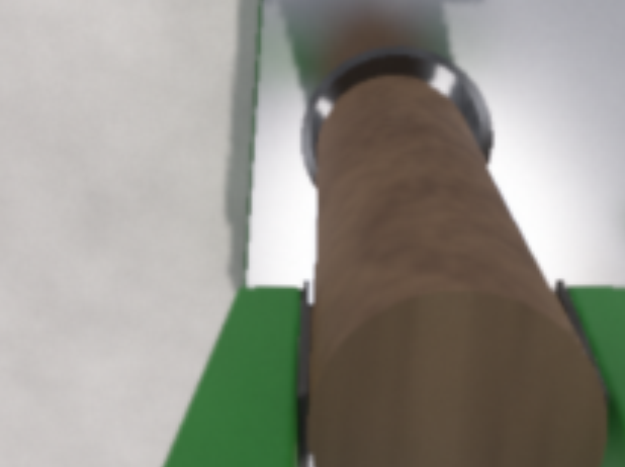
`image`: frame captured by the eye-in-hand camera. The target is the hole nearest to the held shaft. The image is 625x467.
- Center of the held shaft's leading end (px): (393, 150)
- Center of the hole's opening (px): (397, 141)
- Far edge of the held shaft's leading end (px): (410, 221)
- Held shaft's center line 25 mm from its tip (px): (406, 204)
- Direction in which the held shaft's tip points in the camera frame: [0.00, -0.15, 0.99]
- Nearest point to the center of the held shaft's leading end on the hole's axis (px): (398, 146)
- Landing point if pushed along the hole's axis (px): (392, 145)
